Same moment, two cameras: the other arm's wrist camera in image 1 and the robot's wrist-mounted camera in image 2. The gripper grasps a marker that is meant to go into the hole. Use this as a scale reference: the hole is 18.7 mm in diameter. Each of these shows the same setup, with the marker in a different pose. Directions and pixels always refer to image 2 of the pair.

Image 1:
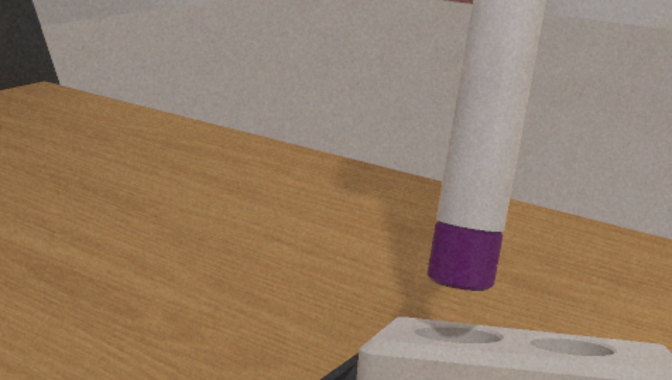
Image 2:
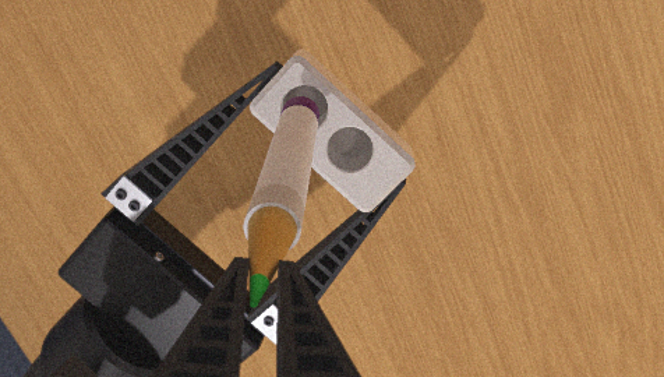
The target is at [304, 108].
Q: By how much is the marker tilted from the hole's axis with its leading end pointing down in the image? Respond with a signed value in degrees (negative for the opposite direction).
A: -5

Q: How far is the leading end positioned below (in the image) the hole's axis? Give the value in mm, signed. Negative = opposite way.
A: -0.3
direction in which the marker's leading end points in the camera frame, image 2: [0.08, -0.34, 0.94]
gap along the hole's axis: 10.8 mm

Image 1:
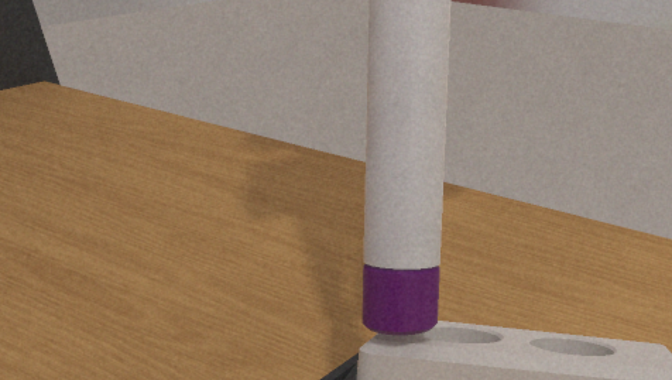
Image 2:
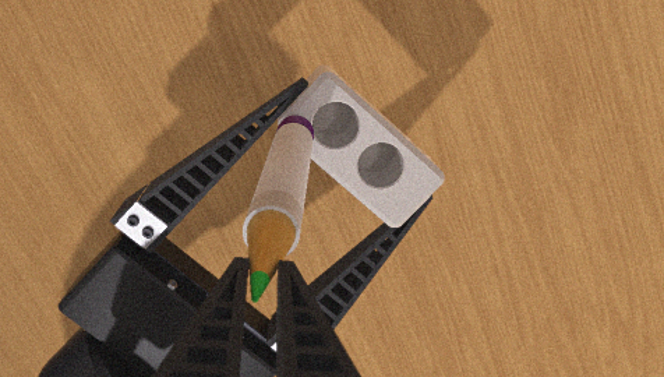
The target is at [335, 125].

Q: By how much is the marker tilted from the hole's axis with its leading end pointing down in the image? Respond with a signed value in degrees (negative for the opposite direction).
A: -2

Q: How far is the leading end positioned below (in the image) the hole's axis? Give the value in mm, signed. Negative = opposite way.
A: 2.2
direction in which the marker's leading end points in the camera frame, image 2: [0.06, -0.27, 0.96]
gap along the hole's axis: 2.6 mm
